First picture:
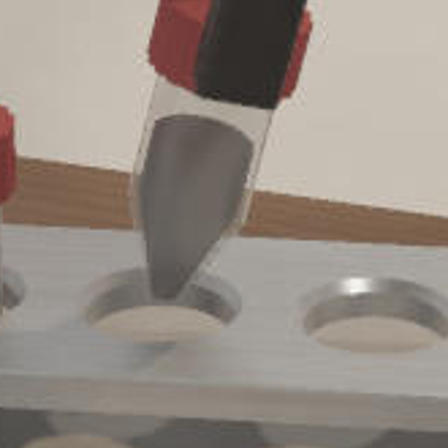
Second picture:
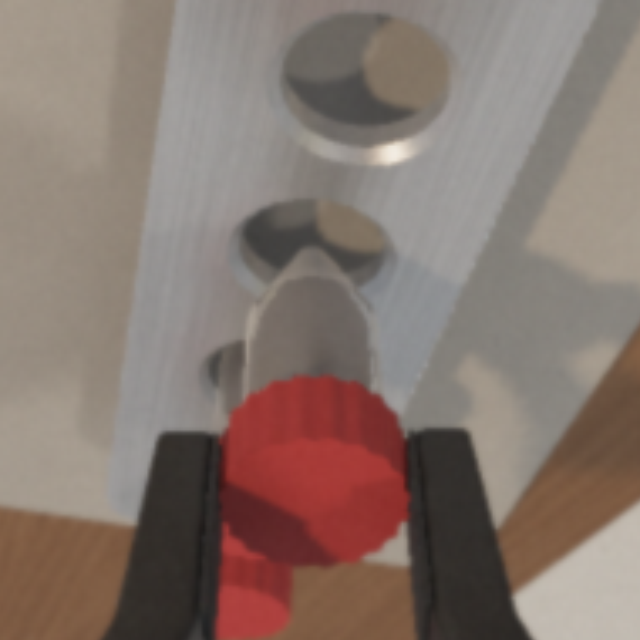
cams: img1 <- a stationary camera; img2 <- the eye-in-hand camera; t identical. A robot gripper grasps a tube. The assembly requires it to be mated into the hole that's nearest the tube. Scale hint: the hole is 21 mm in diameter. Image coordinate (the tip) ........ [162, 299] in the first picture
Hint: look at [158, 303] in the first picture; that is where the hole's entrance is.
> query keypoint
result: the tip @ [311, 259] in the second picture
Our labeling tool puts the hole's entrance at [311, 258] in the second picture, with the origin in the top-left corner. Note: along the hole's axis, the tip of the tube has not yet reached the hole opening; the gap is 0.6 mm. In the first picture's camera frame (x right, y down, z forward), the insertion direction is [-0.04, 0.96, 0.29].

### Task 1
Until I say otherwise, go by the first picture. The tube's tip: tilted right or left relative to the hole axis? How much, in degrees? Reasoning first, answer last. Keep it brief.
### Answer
Tip at [162, 299]
30 mm back along its center line: [210, 112]
If it were straight, that would be at [164, 103]
The difference has a component of 46.7 px right
At about 7.17 px/mm, that's 46.7 / 7.17 = 6.5 mm
Its tail end leans asin(6.5 / 30) = 13° that way, so its tip points left
Final answer: 13° left

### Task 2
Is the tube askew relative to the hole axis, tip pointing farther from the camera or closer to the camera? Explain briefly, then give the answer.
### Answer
If it were straight, the tube would be seen about 64° from end-on
It's seen about 62° from end-on
Its tail end leans 64 - 62 = 2° closer to the camera, so its tip points farther from the camera
Final answer: Farther
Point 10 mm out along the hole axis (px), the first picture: [159, 239]
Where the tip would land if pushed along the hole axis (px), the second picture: [312, 256]
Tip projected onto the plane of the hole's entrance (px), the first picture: [162, 303]

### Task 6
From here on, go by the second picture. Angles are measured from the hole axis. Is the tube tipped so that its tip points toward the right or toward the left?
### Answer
Its tip points toward the left.

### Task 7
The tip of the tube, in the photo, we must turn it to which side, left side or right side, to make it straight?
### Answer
right
